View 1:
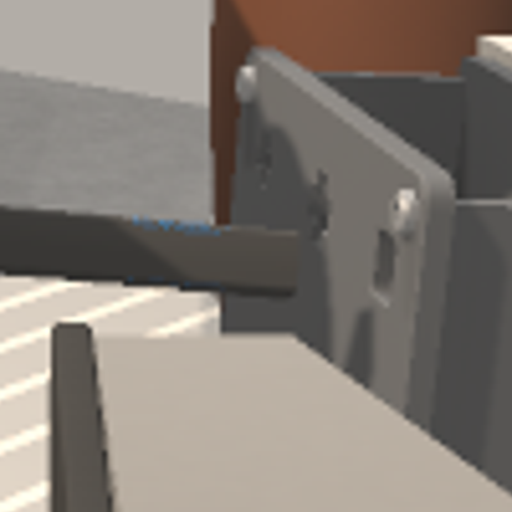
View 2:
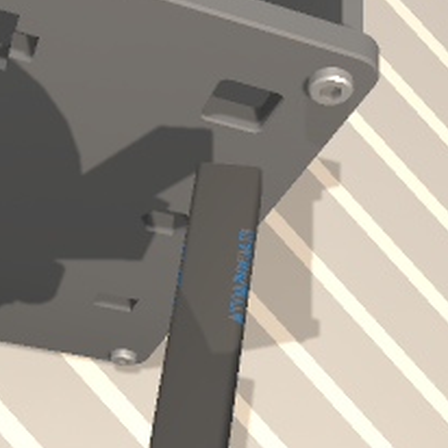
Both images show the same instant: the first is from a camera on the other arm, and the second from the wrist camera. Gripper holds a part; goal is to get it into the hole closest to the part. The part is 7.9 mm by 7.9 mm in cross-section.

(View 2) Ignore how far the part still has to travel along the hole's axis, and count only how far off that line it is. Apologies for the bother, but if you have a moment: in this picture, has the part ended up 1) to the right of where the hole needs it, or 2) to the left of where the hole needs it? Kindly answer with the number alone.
2
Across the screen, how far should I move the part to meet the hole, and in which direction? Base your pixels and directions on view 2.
0.9 mm to the right
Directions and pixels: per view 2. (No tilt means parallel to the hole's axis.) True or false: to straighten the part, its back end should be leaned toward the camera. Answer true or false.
false
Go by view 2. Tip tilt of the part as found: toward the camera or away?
As found, the tip is tilted 4° away from the camera.
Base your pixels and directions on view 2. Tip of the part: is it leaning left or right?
Right.
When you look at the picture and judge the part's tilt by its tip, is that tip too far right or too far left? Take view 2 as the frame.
The tip is too far right.
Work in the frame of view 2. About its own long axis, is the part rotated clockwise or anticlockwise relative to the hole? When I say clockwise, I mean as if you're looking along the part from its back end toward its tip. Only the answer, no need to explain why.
anticlockwise
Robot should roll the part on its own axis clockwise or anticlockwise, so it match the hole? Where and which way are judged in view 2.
clockwise
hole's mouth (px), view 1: [383, 266]
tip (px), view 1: [292, 266]
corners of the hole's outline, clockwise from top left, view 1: [377, 227], [396, 243], [389, 307], [370, 289]
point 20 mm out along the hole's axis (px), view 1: [230, 262]
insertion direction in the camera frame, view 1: [0.99, 0.03, 0.13]
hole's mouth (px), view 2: [241, 107]
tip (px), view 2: [229, 184]
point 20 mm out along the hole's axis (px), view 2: [234, 242]
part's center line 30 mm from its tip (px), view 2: [196, 402]
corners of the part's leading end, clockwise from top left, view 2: [196, 161], [262, 167], [261, 206], [199, 200]
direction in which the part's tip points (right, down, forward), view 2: [0.13, -0.89, 0.44]
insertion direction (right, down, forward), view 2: [0.05, -0.92, 0.38]
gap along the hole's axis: 11.6 mm
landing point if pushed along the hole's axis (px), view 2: [234, 107]
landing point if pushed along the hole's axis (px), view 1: [381, 268]
